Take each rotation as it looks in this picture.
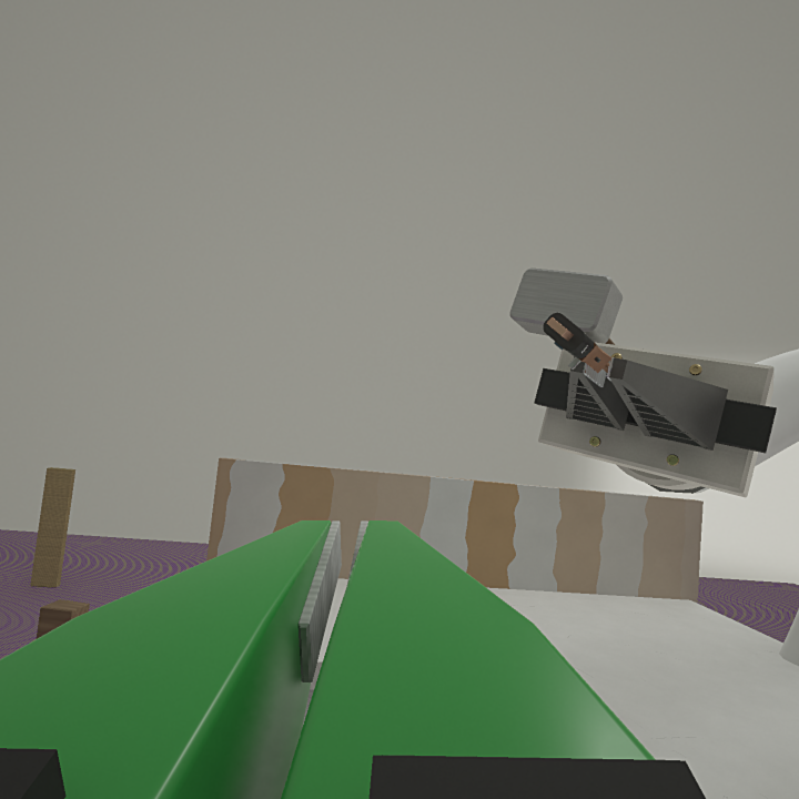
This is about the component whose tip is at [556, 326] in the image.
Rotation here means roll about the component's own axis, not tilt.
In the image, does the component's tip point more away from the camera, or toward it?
Toward
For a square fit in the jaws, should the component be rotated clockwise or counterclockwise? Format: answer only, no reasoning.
Counterclockwise
